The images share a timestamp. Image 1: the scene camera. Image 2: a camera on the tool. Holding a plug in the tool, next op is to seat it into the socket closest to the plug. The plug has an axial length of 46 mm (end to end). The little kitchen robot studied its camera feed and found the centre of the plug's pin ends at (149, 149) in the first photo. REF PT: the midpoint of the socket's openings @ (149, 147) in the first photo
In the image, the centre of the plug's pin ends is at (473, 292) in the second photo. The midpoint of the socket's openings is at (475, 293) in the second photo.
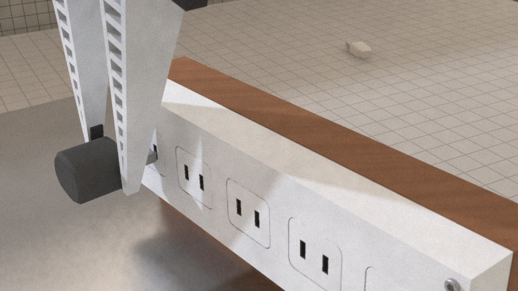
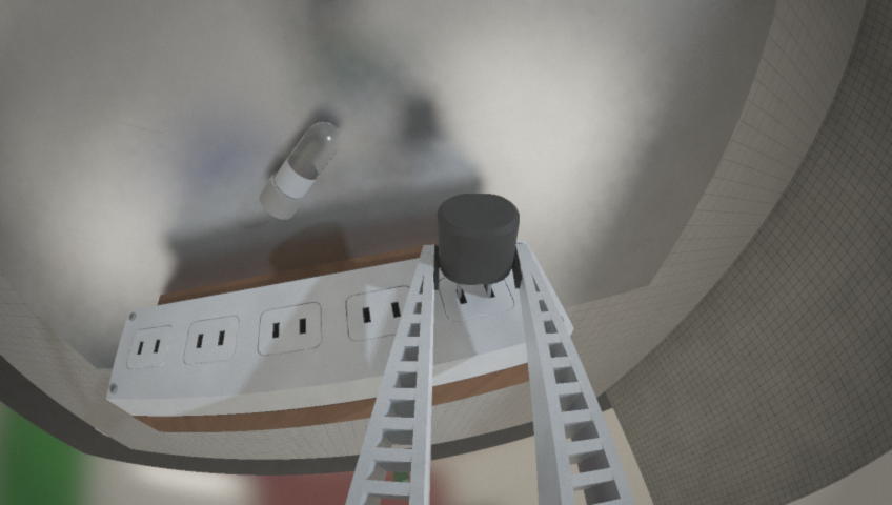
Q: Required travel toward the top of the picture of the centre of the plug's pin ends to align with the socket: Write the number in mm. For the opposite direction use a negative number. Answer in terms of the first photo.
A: 1
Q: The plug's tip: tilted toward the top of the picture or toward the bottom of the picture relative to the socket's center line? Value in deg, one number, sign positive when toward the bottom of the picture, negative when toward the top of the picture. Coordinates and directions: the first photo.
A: -1
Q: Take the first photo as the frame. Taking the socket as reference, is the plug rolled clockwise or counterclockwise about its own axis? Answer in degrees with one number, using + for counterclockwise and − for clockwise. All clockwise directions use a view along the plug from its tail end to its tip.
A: -14
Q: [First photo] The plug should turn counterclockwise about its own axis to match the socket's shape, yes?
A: Yes
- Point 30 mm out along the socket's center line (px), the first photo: (95, 165)
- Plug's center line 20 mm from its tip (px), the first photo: (114, 161)
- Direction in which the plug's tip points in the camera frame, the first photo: [0.77, -0.31, 0.55]
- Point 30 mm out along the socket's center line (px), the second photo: (480, 245)
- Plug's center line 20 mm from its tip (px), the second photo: (475, 261)
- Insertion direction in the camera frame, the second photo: [0.02, 0.69, 0.72]
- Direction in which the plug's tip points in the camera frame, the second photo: [0.04, 0.70, 0.71]
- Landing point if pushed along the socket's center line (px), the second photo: (473, 293)
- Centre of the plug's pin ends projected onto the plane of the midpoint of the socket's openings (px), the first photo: (150, 149)
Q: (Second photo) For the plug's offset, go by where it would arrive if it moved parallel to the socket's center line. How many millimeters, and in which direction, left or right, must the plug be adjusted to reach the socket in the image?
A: 1 mm, right
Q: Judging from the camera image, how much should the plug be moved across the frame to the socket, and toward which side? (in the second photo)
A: 1 mm toward the right
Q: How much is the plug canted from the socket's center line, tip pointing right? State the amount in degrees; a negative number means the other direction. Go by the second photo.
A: 1
